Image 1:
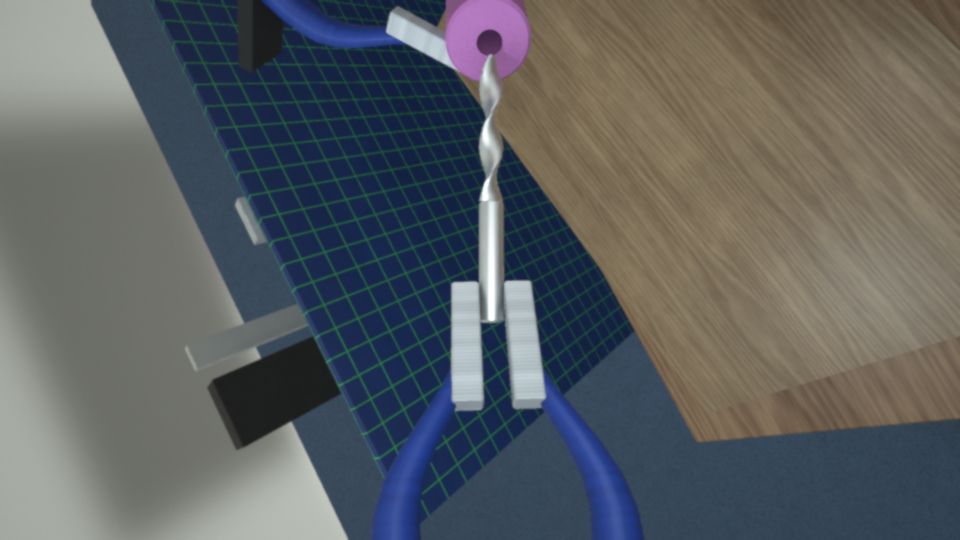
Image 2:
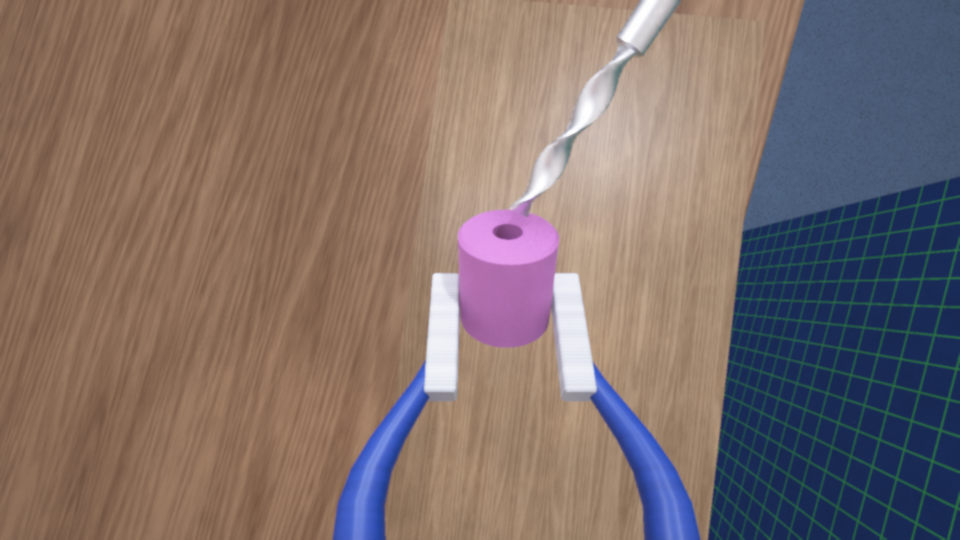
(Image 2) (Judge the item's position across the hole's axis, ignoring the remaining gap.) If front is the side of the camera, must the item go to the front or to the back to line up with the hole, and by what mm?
To the front, 2 mm.

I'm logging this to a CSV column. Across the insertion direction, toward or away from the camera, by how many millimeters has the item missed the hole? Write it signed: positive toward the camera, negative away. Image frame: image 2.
-2

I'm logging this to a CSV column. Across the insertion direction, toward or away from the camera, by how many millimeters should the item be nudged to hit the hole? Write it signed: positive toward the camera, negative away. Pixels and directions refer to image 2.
2

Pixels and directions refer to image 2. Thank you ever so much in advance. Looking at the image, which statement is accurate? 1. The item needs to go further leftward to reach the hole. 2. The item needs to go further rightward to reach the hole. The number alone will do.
1

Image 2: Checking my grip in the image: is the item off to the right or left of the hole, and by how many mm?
Right, 3 mm

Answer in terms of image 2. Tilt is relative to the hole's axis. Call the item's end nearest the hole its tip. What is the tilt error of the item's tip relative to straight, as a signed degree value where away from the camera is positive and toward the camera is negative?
-15°

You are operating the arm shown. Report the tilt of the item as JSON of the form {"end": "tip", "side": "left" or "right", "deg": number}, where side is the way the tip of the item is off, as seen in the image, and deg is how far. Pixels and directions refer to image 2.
{"end": "tip", "side": "left", "deg": 30}

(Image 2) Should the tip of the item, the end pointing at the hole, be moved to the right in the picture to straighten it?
Yes

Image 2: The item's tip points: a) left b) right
a
